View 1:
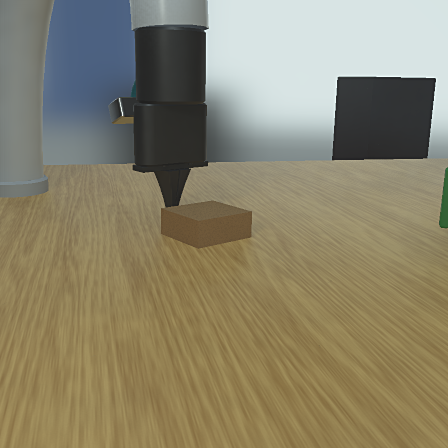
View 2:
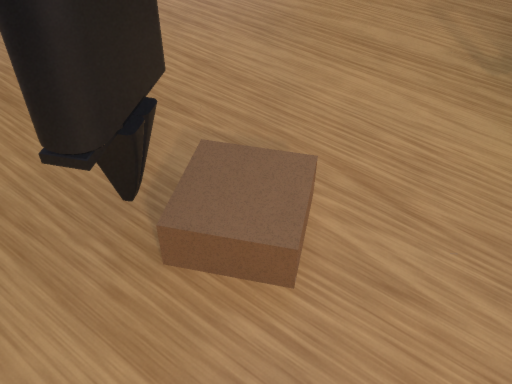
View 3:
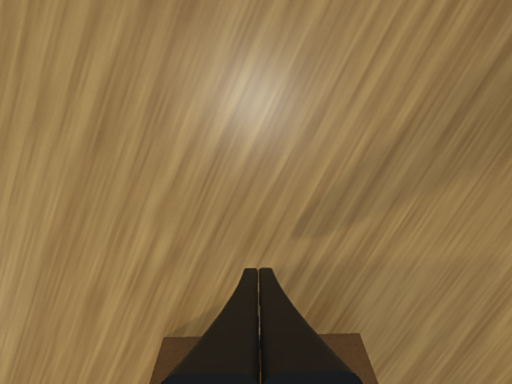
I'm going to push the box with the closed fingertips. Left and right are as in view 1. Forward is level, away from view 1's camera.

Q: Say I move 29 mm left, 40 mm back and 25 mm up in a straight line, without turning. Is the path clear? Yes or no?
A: Yes
